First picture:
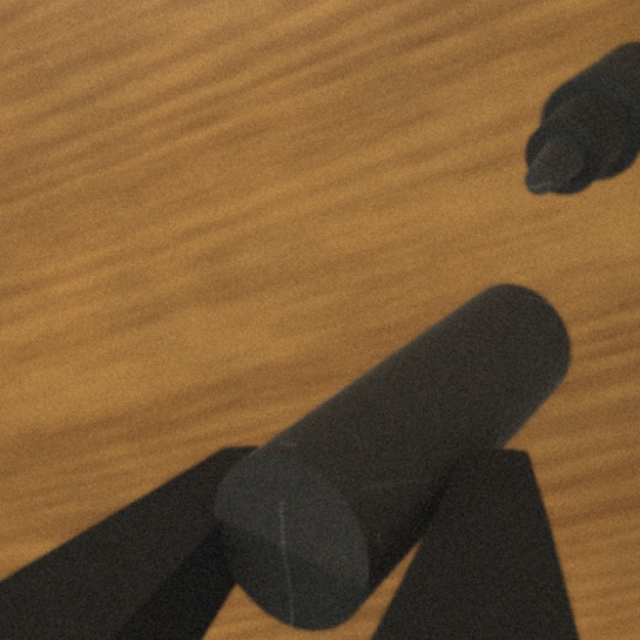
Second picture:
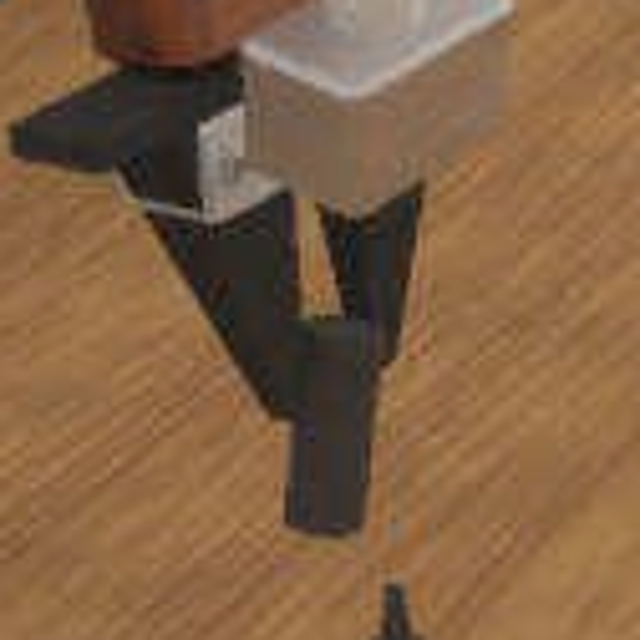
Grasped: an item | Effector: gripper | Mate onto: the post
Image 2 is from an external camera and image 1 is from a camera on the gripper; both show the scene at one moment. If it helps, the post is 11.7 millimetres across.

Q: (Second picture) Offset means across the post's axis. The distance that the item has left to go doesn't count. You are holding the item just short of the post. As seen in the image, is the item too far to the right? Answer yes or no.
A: No
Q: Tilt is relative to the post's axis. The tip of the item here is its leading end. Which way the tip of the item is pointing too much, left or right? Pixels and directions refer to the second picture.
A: It points too much to the left.
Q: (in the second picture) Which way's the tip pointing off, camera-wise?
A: Toward the camera.
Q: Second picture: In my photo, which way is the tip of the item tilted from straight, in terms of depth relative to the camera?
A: Toward the camera
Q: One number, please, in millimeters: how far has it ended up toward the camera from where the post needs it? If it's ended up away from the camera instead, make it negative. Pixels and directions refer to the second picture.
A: -13.1 mm
